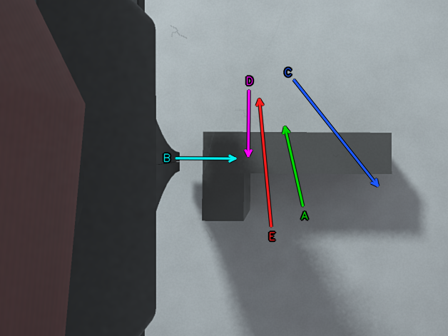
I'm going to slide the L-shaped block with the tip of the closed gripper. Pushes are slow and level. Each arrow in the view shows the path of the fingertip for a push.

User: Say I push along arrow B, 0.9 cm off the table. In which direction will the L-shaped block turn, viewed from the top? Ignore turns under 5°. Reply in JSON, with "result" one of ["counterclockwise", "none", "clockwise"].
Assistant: {"result": "none"}

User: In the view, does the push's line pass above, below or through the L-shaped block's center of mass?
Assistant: Through it

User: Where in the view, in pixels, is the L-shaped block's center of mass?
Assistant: (282, 160)

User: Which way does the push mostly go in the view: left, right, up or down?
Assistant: right

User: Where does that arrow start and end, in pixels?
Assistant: From (176, 158) to (235, 158)
